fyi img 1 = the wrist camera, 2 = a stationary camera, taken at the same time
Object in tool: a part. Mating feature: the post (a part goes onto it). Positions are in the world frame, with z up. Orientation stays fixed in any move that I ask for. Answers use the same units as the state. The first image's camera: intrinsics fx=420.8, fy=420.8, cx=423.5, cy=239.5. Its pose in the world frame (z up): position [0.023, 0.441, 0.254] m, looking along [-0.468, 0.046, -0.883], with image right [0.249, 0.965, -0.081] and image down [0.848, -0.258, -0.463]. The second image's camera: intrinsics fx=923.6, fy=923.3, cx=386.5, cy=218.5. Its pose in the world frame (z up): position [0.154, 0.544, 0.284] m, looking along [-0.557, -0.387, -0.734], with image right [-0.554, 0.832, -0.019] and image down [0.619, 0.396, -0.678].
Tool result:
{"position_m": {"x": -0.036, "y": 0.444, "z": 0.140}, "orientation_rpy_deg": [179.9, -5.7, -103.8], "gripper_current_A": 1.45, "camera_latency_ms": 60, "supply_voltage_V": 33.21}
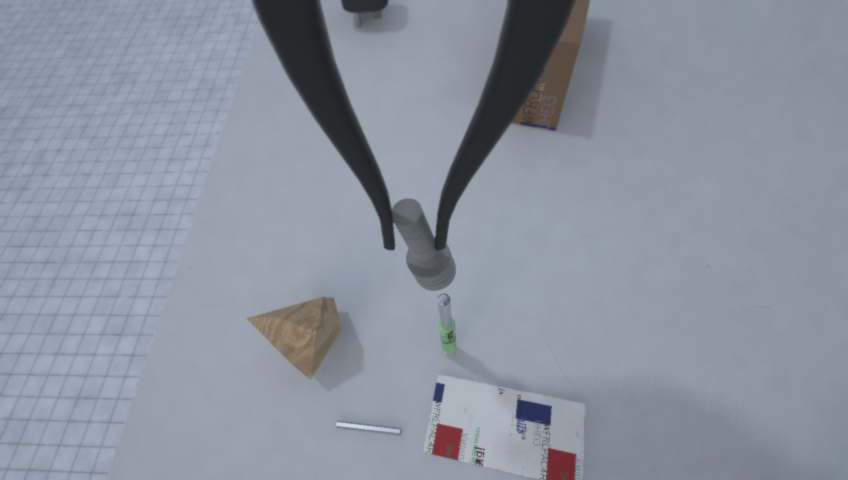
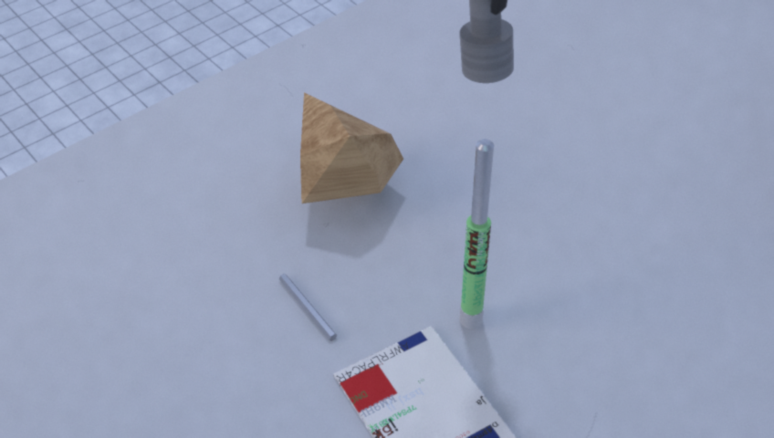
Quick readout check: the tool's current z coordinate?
0.140
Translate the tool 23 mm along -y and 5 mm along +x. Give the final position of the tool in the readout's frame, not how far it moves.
{"x": -0.031, "y": 0.421, "z": 0.140}
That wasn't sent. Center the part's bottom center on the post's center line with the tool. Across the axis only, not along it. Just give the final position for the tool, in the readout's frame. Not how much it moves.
{"x": -0.035, "y": 0.446, "z": 0.140}
